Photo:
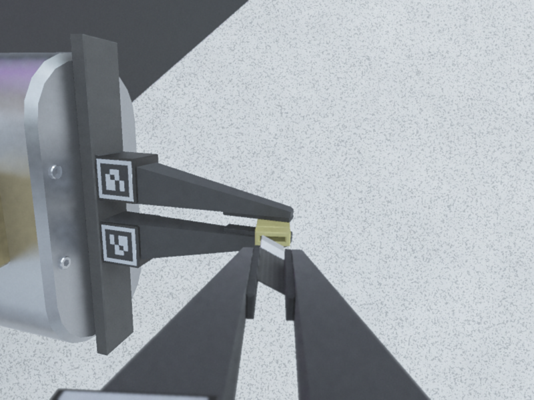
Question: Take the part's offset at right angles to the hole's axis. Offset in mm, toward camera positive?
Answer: 2.9 mm
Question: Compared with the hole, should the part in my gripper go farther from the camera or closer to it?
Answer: It should go farther from the camera.
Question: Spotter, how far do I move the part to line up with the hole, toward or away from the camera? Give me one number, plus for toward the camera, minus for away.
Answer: -2.9 mm
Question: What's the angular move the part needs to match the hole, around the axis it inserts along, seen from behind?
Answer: 28 degrees counterclockwise
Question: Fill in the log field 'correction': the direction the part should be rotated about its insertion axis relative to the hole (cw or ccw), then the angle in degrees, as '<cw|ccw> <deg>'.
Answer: ccw 28
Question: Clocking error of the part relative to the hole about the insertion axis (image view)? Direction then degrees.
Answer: CW 28 deg
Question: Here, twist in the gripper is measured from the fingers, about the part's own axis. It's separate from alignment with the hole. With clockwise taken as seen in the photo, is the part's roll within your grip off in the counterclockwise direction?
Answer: No
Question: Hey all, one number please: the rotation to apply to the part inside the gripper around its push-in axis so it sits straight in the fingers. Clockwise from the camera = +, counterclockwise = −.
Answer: -28°
